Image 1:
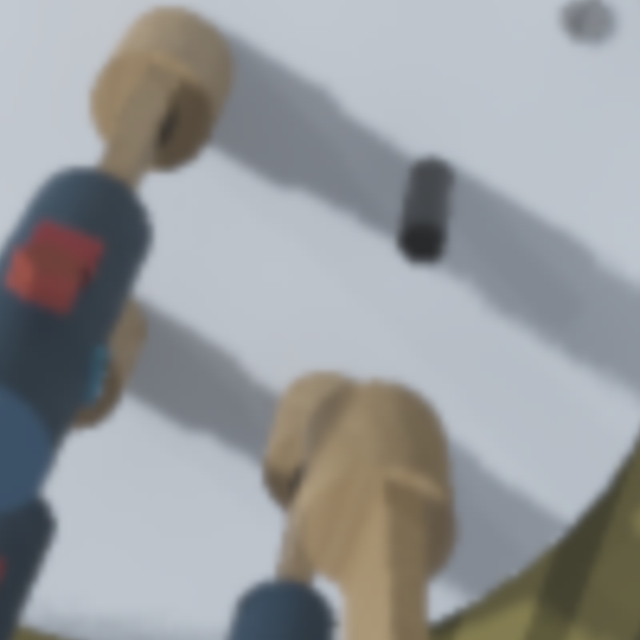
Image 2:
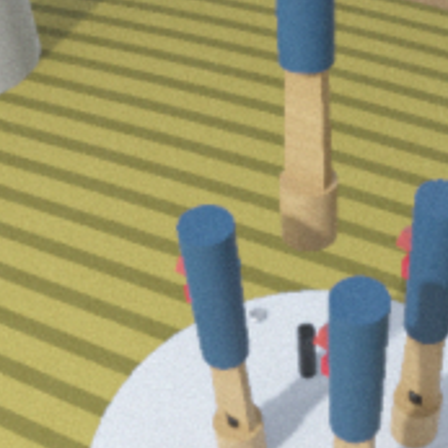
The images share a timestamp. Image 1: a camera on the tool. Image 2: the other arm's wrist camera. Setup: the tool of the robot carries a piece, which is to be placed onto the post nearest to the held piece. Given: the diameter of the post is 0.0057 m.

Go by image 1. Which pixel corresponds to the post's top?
x=421, y=245
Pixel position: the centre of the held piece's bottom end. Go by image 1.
x=375, y=441
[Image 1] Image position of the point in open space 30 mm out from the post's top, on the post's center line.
x=403, y=365
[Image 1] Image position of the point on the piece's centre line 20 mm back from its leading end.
x=381, y=552
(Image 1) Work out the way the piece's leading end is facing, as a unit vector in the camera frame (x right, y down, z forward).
[-0.09, -0.61, 0.79]
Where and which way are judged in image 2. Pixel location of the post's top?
x=305, y=329
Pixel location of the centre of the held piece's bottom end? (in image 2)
x=309, y=234
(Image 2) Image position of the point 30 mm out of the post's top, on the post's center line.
x=302, y=257
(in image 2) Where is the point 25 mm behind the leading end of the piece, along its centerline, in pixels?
x=308, y=150
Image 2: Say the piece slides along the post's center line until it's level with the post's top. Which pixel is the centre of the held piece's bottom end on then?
x=313, y=335
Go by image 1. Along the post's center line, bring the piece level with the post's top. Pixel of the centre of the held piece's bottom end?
x=404, y=264
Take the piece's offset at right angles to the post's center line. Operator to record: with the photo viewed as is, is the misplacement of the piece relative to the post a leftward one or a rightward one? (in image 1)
Leftward
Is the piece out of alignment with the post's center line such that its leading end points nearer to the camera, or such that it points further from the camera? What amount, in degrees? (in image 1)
2° further
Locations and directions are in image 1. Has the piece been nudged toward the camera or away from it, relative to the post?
Away from it
